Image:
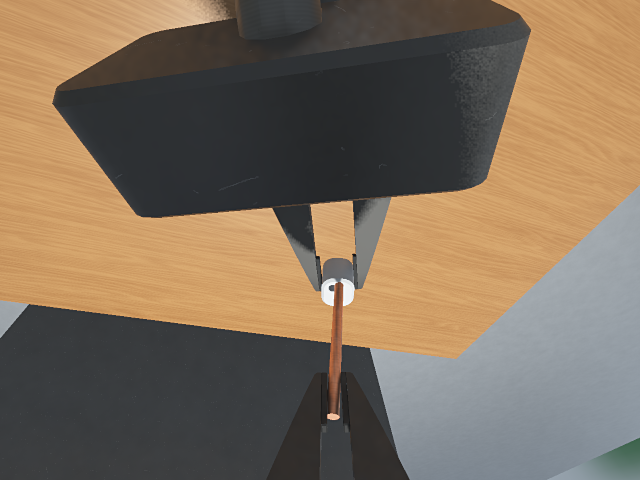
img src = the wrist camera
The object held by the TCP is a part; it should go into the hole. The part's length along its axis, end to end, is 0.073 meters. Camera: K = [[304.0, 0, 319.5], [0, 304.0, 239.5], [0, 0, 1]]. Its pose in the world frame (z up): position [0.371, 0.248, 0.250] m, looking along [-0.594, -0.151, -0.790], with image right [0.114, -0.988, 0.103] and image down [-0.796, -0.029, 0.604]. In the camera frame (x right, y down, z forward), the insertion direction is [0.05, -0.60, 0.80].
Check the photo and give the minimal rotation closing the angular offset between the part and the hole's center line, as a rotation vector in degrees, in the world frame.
[2, 0, 0]

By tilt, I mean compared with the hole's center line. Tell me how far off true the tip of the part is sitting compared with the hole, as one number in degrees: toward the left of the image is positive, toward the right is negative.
-2°

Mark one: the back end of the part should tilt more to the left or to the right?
right

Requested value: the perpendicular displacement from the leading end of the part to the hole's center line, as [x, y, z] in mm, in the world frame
[-8.2, 2.6, -0.5]

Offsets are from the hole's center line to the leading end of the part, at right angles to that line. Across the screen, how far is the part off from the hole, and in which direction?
3.7 mm to the right

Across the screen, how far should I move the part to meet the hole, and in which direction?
3.7 mm to the left

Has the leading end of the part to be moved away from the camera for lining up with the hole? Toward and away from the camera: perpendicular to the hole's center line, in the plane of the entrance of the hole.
Yes

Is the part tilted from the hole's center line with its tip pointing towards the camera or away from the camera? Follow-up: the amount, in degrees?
0°

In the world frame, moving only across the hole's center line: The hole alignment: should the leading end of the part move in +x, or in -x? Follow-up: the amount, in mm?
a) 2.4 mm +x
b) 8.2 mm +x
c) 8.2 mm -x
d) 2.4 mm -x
c

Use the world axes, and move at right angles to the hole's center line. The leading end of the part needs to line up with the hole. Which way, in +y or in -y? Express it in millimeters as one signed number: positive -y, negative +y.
-2.6
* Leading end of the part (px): [339, 285]
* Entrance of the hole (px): [333, 288]
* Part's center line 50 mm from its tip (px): [335, 363]
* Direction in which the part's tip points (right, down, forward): [0.09, -0.60, 0.80]
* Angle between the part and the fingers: 16°
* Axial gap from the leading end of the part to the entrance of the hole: 4.7 mm
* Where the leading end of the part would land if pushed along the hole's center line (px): [339, 279]
